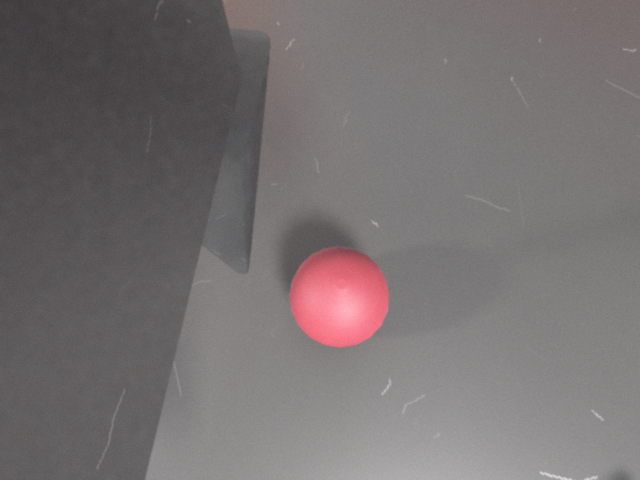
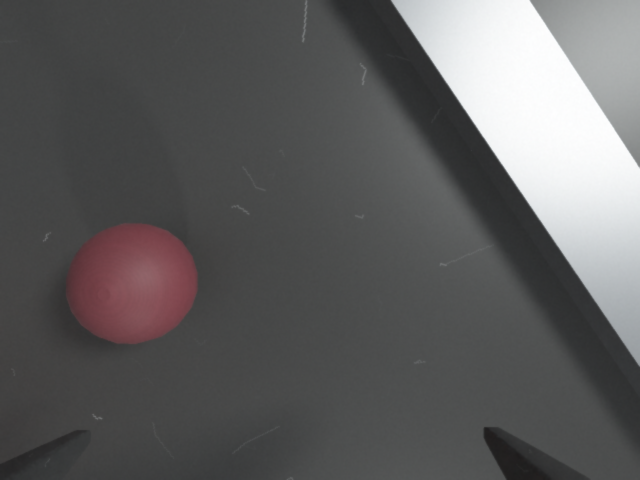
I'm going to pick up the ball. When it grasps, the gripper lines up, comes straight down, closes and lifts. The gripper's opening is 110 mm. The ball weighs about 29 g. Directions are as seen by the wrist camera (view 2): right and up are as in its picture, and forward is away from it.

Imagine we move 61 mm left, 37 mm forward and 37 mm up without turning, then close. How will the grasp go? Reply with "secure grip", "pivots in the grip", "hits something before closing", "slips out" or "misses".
secure grip

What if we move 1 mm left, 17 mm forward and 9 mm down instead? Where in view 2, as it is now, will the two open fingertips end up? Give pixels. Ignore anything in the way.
(119, 437) and (460, 434)
